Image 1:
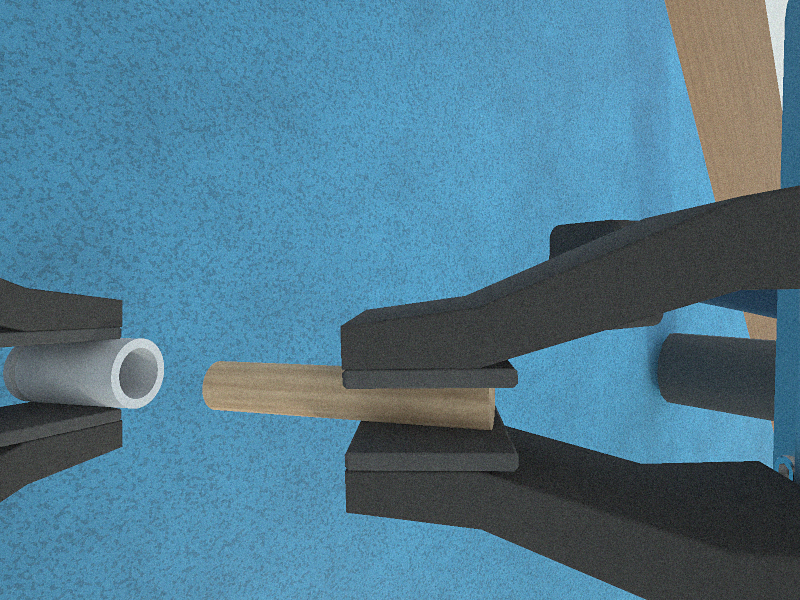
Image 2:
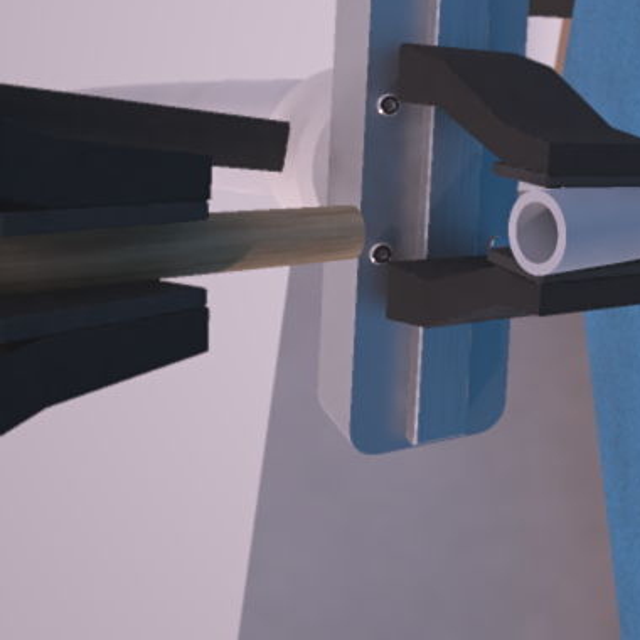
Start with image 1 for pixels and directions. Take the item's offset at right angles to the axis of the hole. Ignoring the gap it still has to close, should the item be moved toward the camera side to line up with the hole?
No

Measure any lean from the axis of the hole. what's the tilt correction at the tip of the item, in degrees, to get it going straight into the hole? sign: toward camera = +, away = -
+3°

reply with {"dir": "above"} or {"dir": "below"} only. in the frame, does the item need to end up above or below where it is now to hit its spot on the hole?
{"dir": "above"}

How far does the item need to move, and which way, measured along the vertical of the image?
1.5 mm toward the top

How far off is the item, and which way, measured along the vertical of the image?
1.5 mm toward the bottom
